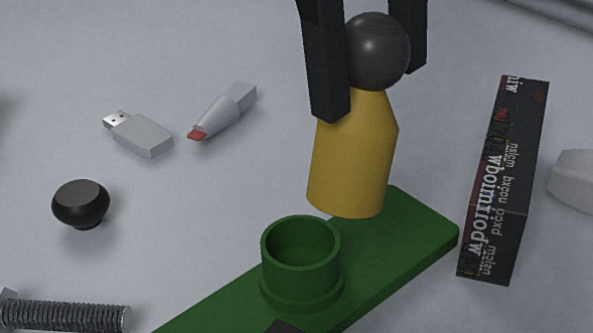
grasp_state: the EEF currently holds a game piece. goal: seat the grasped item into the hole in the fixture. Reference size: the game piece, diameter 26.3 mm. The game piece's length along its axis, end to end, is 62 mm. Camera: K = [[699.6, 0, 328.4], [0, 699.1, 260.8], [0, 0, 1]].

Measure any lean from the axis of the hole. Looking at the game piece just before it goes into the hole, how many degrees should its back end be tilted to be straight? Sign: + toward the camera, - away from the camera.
+15.1°
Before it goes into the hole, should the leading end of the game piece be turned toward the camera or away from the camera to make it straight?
away
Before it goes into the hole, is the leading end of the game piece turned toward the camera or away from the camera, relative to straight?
toward
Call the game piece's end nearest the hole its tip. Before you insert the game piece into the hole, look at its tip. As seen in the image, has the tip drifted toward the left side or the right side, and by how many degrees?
The left side, 9.4 degrees
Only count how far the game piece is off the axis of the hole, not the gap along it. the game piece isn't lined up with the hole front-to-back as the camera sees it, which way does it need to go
back, away from the camera
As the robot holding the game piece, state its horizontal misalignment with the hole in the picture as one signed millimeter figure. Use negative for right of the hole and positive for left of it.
-16 mm
